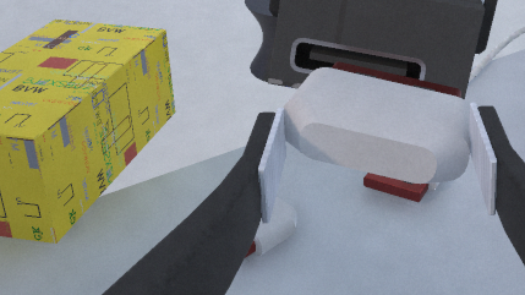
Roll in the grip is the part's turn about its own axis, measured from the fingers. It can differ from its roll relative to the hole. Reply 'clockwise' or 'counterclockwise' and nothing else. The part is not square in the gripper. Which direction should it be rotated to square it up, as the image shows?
counterclockwise

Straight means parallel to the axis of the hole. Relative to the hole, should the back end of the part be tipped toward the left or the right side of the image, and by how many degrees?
Toward the right side, 7 degrees

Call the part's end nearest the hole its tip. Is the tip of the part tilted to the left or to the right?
The tip is tilted to the right.

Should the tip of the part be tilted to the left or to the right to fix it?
The tip should be tilted to the left.

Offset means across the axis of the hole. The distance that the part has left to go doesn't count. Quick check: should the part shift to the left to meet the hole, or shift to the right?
It should shift to the left.

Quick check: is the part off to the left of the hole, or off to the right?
It's off to the right.
